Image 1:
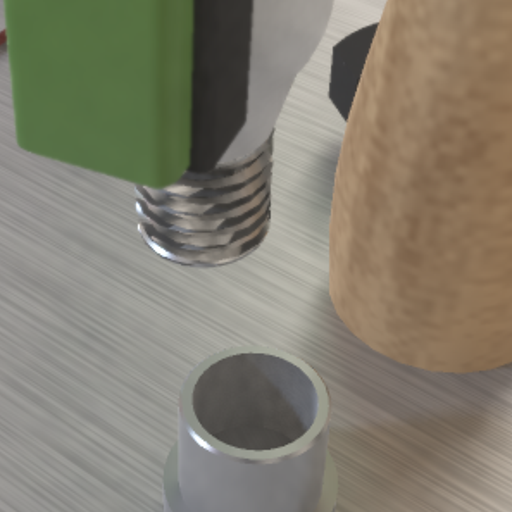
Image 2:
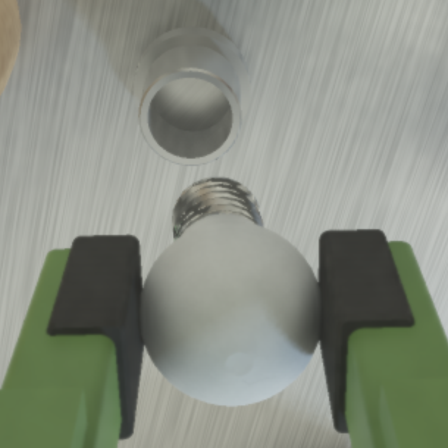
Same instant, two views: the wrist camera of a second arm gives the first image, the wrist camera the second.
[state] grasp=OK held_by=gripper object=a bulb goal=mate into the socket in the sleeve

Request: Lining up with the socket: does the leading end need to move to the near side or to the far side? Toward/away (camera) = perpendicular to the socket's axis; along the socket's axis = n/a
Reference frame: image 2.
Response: Near side
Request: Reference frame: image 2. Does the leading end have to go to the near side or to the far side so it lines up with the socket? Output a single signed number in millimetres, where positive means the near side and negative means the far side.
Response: 4.8
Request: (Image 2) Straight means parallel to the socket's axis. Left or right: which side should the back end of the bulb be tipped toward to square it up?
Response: Left
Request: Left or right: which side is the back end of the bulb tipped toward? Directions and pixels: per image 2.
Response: Right
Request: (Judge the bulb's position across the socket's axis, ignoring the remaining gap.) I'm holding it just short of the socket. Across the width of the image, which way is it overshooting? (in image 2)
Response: To the right.
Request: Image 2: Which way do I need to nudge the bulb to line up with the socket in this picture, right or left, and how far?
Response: Left, 4.9 mm
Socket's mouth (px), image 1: (255, 399)
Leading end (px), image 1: (204, 223)
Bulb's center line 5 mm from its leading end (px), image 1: (203, 187)
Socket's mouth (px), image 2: (190, 118)
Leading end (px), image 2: (215, 215)
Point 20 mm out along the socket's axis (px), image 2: (187, 161)
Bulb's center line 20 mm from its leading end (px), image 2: (225, 278)
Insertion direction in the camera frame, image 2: [-0.03, -0.46, 0.89]
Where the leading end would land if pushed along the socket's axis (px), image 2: (216, 145)
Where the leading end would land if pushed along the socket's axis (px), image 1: (201, 413)
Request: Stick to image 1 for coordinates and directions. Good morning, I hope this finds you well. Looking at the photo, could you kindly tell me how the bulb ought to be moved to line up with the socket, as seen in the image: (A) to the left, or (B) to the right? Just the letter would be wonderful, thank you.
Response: B
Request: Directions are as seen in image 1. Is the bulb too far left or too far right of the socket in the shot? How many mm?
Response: Left, 6.4 mm
